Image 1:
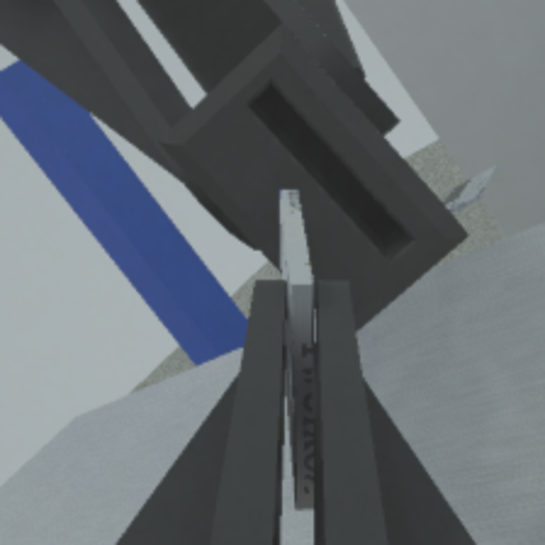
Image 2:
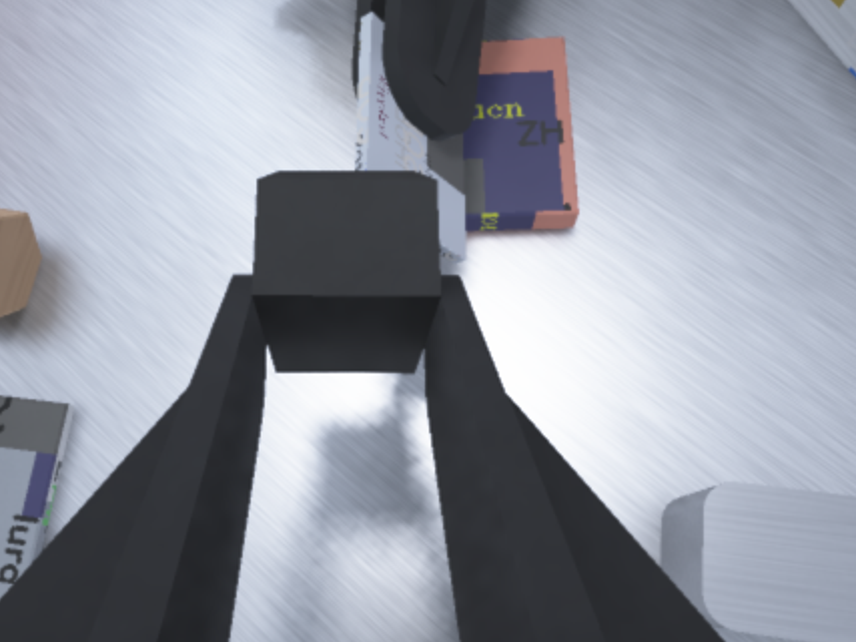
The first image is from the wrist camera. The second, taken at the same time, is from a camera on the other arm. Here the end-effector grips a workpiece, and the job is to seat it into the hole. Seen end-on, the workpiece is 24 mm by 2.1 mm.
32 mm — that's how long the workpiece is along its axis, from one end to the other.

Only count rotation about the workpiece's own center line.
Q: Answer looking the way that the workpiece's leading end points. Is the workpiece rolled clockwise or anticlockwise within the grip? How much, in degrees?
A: Anticlockwise, 2°
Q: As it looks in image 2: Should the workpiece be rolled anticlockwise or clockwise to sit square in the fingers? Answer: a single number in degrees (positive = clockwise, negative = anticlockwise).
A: -2
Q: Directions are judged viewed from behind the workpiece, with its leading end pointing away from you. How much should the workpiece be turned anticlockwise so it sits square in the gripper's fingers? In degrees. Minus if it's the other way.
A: -2
